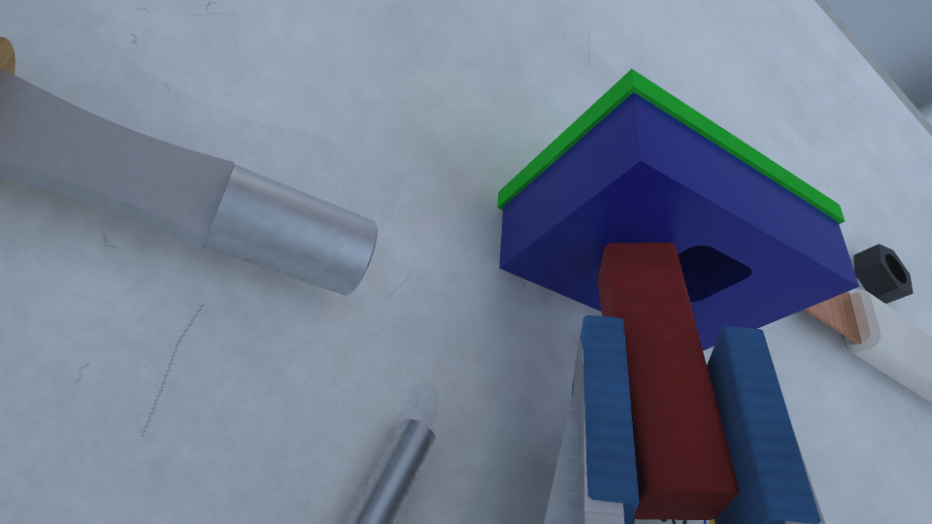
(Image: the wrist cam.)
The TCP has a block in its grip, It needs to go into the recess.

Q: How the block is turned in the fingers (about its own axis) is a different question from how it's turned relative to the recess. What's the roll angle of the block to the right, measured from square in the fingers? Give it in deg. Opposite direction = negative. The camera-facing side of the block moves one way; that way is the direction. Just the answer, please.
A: -0.4
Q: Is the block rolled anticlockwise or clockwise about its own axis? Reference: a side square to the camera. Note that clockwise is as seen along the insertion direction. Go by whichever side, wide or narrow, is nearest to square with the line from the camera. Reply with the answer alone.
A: clockwise
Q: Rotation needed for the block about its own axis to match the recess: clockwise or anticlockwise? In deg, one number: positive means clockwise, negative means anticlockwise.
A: +34.6
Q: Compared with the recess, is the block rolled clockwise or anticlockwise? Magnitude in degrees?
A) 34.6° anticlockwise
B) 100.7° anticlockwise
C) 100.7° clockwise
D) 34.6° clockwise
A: A
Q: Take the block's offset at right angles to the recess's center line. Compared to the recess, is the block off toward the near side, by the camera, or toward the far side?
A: Toward the near side, 8.5 mm.
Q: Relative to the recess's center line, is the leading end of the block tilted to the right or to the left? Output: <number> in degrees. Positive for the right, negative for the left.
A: -5.2
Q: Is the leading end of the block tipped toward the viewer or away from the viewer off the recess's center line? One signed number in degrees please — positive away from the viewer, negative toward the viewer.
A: +4.2
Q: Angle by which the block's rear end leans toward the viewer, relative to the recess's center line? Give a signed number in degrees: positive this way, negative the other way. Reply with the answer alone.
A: +4.2
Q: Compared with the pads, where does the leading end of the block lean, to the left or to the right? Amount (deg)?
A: left, 5.8°
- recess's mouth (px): [696, 275]
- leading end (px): [634, 264]
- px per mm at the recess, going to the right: 5.0
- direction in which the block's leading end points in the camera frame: [0.02, -0.77, 0.64]
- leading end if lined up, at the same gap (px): [696, 280]
